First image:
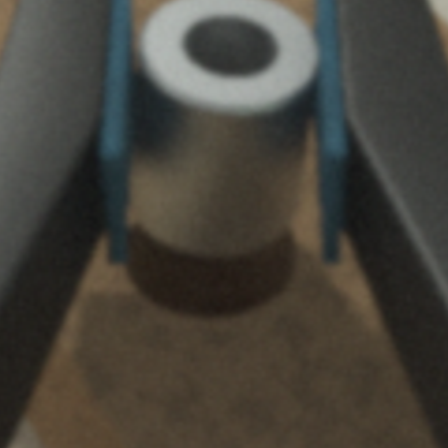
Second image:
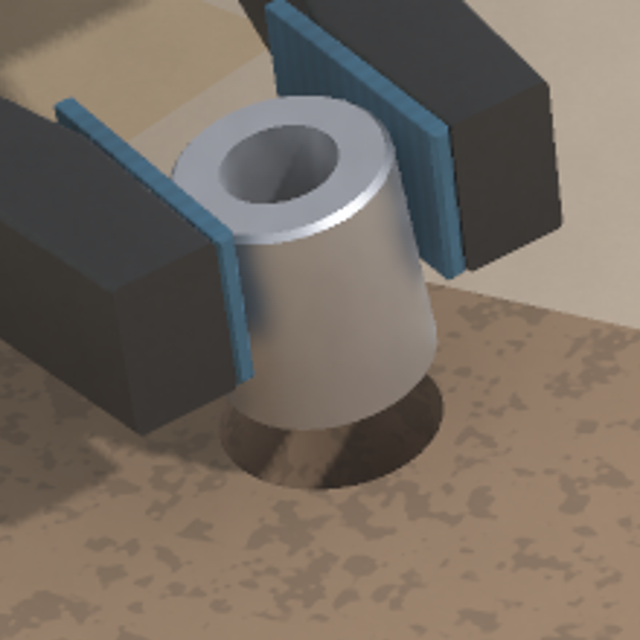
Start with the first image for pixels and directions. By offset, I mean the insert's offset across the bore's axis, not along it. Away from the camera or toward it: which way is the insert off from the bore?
away
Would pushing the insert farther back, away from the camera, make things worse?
Yes
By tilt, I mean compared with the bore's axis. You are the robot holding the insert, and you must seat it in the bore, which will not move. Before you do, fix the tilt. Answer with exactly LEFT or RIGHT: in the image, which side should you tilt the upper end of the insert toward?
LEFT
